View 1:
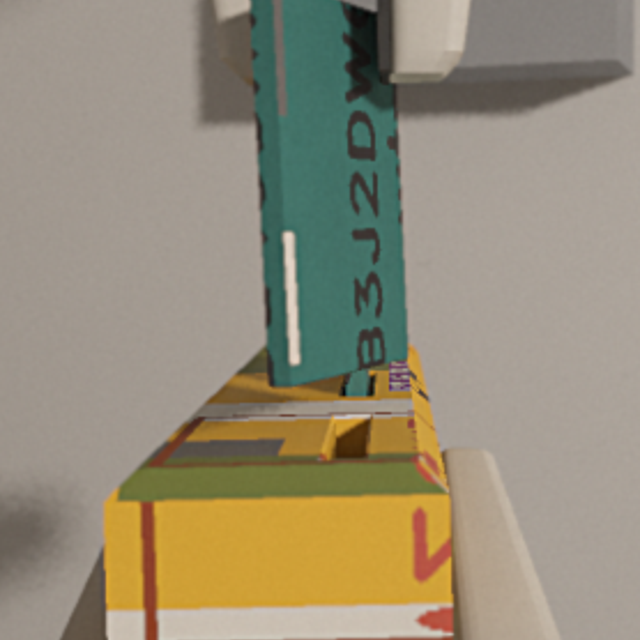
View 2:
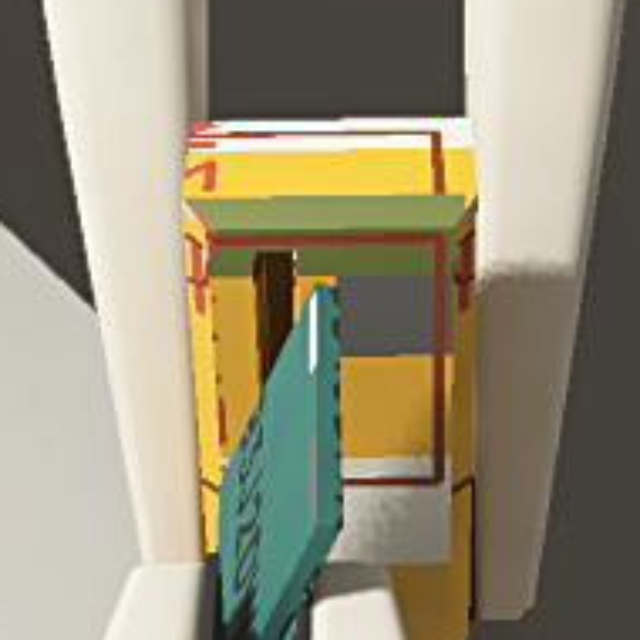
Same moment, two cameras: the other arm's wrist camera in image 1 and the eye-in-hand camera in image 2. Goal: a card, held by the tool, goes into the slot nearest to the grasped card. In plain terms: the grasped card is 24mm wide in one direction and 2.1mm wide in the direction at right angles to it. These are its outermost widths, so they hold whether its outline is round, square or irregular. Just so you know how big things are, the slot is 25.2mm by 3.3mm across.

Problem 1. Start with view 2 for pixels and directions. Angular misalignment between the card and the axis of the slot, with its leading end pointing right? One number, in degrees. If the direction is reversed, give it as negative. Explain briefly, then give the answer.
Leading end at (277, 386)
30 mm back along its center line: (272, 617)
If it were straight, that would be at (264, 613)
The difference has a component of 8.4 px right
At about 12.89 px/mm, that's 8.4 / 12.89 = 0.7 mm
Its rear end leans asin(0.7 / 30) = 1° that way, so its leading end points left
Final answer: -1

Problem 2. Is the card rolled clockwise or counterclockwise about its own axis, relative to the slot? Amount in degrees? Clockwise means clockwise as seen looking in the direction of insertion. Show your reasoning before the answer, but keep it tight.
Across its leading end, its midline runs from (266, 383) to (288, 389)
Matched to the slot, that would run from (265, 386) to (288, 386)
So it's rolled about 23° clockwise
Final answer: clockwise, 23°

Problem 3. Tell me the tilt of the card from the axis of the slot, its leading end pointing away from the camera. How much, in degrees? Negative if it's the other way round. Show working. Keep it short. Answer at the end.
If it were straight, the card would be seen about 36° from end-on
It's seen about 37° from end-on
Its rear end leans 37 - 36 = 1° away from the camera, so its leading end points towards the camera
Final answer: -1

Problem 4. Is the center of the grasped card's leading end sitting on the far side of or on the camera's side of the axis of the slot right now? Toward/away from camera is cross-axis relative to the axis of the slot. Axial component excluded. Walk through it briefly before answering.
View 2: leading end at (277, 386), slot at (279, 368)
View 1: leading end at (344, 372), slot at (348, 434)
Let g be the gap along the axis, d the offset away from view 2's camera, and s the offset to the right in view 2
s ≈ -0.1 mm
In view 2 it looks 1.6 mm out along the axis: 0.58 g + 0.81 d = 1.6
In view 1 it looks 5.4 mm out along the axis: 0.99 g + 0.15 d + 0.02 s = 5.4
Solving: g = 5.8 mm, d = -2.2 mm
Final answer: camera's side
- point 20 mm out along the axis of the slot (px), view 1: (342, 207)
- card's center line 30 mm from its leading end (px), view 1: (328, 22)
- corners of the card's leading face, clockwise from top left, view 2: (315, 279), (338, 286), (241, 486), (220, 479)
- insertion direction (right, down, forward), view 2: [0.02, -0.56, 0.83]
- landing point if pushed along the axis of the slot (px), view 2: (279, 349)
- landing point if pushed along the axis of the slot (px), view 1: (346, 438)
